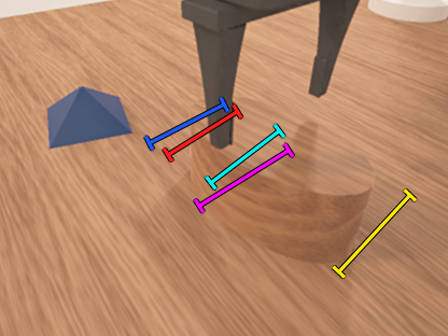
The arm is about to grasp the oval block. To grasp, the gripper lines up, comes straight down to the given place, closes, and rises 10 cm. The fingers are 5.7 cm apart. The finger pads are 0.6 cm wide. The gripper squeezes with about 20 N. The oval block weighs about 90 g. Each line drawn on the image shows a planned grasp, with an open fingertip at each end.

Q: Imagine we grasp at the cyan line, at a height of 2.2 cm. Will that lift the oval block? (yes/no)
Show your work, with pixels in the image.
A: Open fingertips: (210, 182) and (279, 130)
Way in: clear.
The fingers overlap it by 1.8 cm from their tips.
Width at the pads: 4.9 cm
Once gripped, the pads press on it about 10° from head-on.
Weight: about 90 g
Center of mass: (268, 170), 1.4 cm horizontally from the middle of where it's gripped
The pads can hold that.
Answer: yes
